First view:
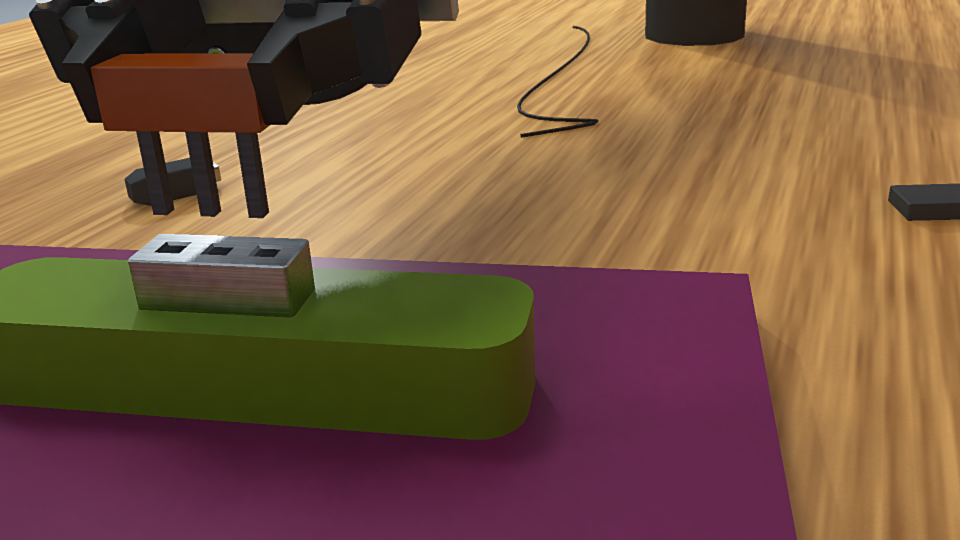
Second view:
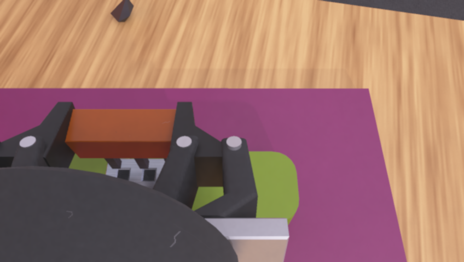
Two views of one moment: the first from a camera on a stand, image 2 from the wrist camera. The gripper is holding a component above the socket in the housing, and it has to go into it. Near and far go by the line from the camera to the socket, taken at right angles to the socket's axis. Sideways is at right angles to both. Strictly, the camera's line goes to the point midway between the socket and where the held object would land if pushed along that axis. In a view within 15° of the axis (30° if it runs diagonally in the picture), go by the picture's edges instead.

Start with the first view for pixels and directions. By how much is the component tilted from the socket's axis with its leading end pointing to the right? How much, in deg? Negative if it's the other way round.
0
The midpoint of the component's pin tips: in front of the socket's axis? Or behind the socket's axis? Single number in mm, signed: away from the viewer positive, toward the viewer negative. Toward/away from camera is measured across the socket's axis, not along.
-0.6
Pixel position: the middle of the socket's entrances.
[219, 249]
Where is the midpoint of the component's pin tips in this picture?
[211, 213]
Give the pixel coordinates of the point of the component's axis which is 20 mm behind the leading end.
[196, 131]
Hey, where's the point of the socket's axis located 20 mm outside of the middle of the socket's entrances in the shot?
[204, 169]
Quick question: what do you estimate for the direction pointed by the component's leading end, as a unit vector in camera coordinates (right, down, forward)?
[0.04, 0.90, 0.43]
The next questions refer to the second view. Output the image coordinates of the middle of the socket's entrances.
[148, 174]
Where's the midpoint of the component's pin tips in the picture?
[144, 165]
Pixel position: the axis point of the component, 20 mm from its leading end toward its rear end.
[133, 145]
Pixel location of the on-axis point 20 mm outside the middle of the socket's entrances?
[138, 156]
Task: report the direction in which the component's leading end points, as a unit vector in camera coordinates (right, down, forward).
[0.00, 0.47, 0.88]
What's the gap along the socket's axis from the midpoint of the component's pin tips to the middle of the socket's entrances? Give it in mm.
9.4 mm
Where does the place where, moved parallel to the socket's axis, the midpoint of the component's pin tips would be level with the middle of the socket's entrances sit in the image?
[149, 173]
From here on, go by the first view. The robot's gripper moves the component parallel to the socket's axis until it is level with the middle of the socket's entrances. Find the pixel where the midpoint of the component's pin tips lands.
[217, 250]
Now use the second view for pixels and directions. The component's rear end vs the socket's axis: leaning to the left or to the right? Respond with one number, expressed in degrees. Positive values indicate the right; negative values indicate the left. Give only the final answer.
0
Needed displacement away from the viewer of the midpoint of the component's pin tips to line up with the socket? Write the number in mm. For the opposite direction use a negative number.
-0.6
